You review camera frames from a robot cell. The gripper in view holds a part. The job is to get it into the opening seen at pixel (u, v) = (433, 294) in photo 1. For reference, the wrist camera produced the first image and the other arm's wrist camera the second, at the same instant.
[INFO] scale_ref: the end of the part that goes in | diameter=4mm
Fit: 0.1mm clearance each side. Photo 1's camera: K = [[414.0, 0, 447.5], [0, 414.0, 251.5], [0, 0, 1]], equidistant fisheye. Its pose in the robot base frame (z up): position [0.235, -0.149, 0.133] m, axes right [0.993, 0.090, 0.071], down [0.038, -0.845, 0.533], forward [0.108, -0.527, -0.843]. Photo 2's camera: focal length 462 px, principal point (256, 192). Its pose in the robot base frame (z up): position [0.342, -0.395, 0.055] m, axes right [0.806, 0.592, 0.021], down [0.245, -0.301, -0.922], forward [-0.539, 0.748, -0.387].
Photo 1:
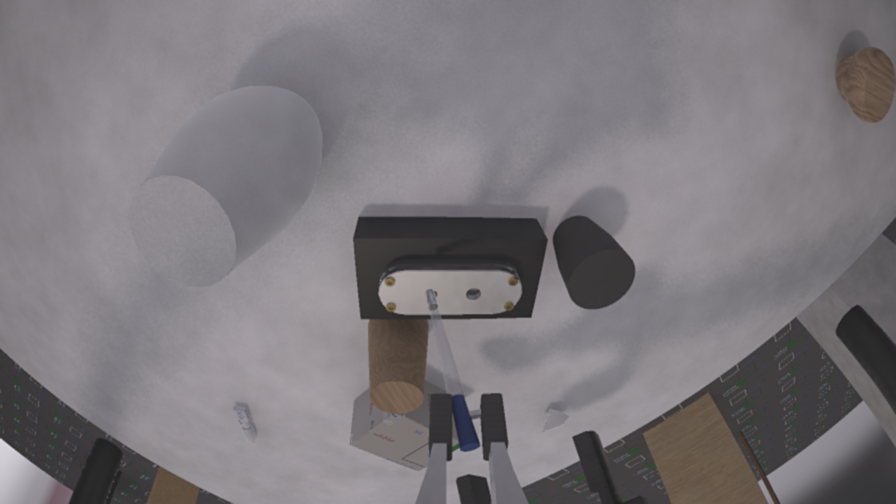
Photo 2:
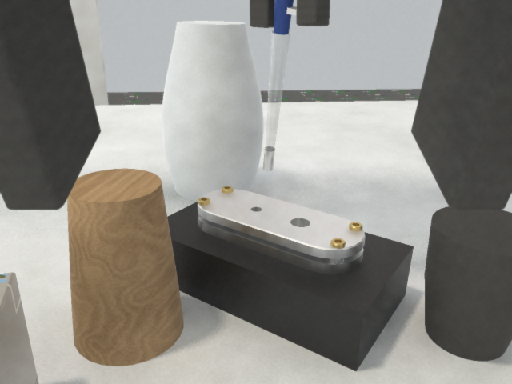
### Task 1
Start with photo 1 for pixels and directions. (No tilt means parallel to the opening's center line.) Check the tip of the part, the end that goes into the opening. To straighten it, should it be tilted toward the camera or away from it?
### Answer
Away from it
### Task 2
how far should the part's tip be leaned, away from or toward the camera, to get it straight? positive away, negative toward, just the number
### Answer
+8°
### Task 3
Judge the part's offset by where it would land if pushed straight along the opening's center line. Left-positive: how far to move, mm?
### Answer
-1.5 mm
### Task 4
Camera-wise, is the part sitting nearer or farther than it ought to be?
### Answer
nearer
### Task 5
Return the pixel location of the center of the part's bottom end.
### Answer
(429, 292)
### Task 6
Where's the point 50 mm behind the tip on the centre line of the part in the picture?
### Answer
(455, 393)
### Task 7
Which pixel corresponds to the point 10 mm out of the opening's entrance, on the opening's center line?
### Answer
(434, 308)
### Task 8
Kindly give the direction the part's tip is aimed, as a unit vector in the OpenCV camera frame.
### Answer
[-0.21, -0.64, 0.74]
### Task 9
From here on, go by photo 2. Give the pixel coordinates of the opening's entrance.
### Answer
(256, 209)
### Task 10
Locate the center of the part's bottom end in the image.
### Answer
(268, 168)
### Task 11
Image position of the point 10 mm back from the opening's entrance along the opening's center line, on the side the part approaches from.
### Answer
(257, 184)
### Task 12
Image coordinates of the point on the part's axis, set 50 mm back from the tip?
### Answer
(280, 38)
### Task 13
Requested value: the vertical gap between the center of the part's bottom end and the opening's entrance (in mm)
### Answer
12.6 mm
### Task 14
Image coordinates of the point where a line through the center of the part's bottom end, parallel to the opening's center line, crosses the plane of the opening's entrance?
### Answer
(267, 198)
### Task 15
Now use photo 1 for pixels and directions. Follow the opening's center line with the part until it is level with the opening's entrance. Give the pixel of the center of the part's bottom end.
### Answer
(428, 274)
